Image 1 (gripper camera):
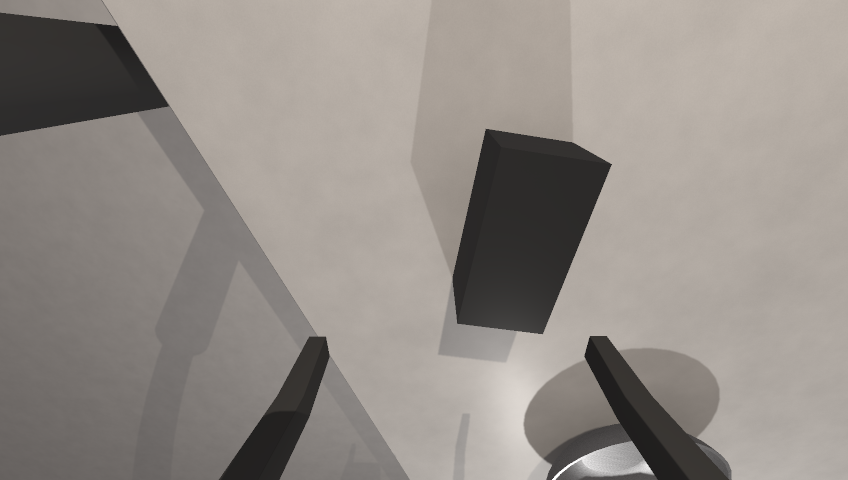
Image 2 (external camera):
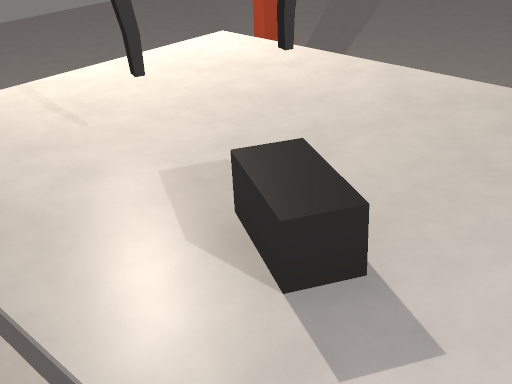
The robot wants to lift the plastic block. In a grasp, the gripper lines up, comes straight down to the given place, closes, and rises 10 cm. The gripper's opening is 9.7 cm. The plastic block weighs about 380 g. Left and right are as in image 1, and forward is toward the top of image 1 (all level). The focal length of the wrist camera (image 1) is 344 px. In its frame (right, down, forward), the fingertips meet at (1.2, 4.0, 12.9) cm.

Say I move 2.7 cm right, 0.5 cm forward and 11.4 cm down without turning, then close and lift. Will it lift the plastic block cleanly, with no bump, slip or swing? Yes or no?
No

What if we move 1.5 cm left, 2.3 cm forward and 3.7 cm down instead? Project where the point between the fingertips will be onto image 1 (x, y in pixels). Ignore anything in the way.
(417, 245)

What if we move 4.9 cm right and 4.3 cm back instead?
(564, 422)

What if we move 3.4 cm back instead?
(452, 407)

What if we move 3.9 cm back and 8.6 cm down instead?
(444, 293)

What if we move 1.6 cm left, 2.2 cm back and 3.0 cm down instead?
(417, 334)

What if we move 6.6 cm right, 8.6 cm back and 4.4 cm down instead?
(555, 400)

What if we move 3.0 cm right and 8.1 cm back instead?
(511, 472)
